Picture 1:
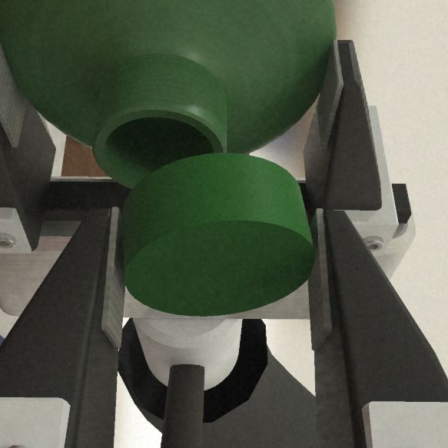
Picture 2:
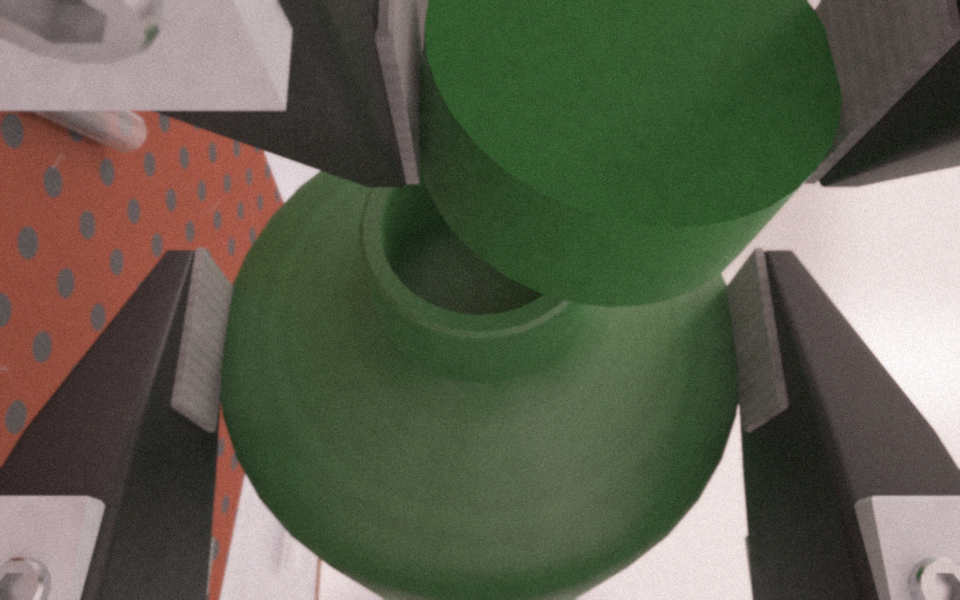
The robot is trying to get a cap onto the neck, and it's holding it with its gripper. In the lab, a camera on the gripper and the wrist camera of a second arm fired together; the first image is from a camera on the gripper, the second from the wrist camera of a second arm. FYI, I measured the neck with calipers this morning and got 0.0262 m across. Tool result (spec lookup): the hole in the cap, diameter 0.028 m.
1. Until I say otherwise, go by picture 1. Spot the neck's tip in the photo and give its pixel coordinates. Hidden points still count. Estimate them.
(159, 156)
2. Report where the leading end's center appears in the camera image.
(212, 211)
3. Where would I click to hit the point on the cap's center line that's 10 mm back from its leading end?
(218, 258)
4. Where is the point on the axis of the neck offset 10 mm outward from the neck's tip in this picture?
(156, 197)
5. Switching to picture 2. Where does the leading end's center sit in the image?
(593, 148)
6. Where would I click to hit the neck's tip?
(479, 224)
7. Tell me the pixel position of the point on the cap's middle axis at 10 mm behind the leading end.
(624, 73)
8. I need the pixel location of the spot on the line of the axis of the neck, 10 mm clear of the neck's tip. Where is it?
(479, 170)
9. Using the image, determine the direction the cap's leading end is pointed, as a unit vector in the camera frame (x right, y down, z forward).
[-0.12, 0.42, 0.90]
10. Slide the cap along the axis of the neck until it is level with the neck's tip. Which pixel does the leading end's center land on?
(576, 222)
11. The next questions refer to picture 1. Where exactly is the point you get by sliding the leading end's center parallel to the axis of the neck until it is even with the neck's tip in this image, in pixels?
(213, 155)
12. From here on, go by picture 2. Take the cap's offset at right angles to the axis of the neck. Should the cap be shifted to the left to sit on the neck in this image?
Yes
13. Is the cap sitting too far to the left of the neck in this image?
No
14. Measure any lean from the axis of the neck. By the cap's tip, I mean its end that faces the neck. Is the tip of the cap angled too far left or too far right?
Too far left
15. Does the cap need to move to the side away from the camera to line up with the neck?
No
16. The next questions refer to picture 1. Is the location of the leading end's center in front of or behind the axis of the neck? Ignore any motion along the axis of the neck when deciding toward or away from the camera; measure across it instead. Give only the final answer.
in front
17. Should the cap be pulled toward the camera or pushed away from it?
pushed
